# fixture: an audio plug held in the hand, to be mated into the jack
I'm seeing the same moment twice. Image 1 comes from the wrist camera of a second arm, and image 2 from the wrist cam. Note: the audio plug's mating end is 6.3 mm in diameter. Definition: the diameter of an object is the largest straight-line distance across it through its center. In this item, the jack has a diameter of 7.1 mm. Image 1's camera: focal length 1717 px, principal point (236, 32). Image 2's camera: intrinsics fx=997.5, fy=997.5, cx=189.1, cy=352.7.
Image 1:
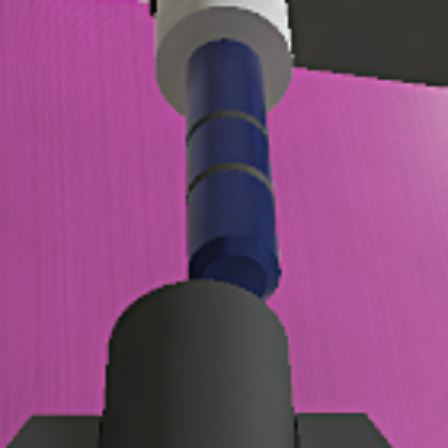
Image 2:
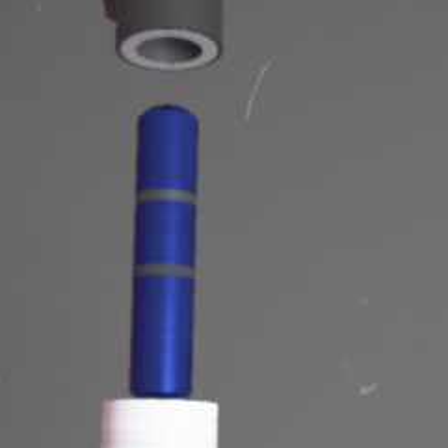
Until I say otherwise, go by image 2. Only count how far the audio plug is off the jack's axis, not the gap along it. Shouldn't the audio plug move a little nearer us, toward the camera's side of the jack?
No
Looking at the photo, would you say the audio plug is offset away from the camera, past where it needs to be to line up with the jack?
No
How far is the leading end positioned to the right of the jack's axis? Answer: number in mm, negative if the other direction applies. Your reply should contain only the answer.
0.0
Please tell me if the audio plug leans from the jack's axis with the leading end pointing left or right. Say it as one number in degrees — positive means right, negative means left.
+1
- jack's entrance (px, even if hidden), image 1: (198, 353)
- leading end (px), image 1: (234, 282)
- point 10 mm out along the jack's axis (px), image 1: (198, 259)
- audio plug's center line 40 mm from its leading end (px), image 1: (221, 13)
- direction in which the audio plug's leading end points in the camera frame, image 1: [0.03, 0.46, -0.89]
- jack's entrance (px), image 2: (169, 50)
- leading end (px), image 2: (168, 112)
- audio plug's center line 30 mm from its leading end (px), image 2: (160, 403)
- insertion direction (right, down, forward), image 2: [0.01, -0.99, 0.11]
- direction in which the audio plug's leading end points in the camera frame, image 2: [0.02, -0.99, 0.10]
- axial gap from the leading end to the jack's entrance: 7.6 mm
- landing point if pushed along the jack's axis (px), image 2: (169, 40)
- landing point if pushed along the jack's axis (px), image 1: (236, 355)
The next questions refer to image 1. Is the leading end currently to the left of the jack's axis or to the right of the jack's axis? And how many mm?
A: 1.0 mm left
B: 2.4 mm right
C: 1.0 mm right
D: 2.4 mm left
B
